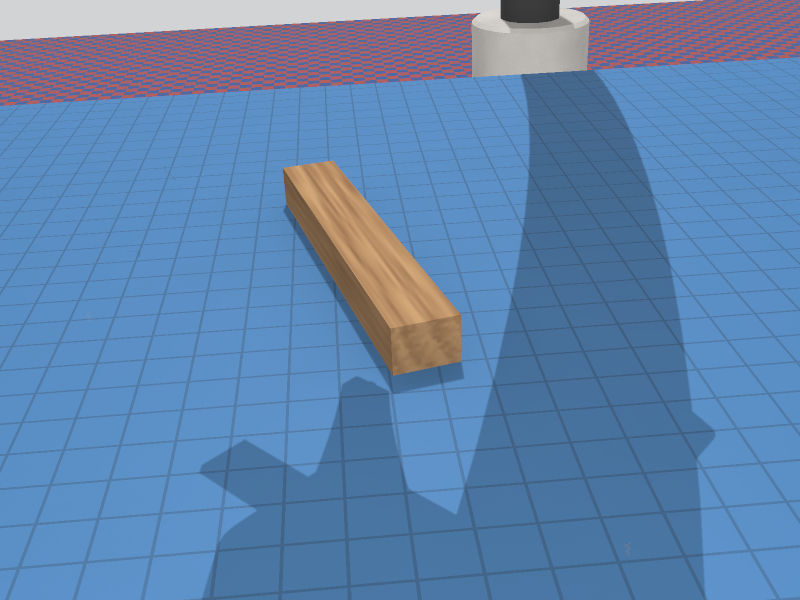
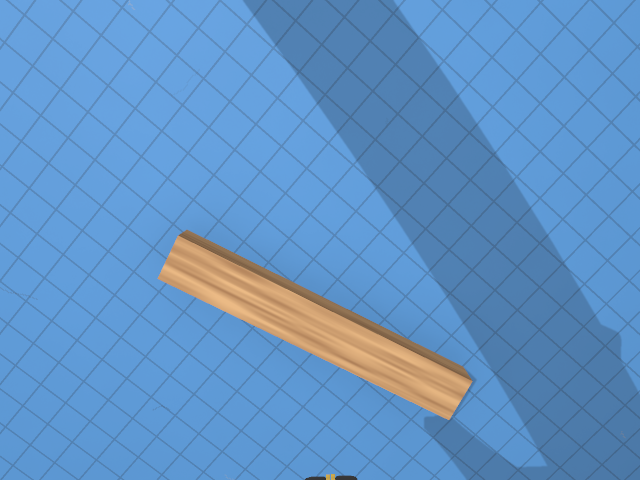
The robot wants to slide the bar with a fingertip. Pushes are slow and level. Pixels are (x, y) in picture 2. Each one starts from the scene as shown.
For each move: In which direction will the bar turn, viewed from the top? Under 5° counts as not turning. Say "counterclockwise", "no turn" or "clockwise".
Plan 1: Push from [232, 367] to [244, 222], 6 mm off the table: clockwise
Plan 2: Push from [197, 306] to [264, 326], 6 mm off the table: no turn
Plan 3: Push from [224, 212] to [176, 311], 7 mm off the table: counterclockwise
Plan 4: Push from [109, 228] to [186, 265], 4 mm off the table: no turn
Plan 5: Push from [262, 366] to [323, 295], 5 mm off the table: clockwise
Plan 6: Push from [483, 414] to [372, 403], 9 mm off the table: clockwise
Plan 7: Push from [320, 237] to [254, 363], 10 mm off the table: counterclockwise
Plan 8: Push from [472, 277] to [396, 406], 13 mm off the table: clockwise
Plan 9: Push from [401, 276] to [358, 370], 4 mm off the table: clockwise
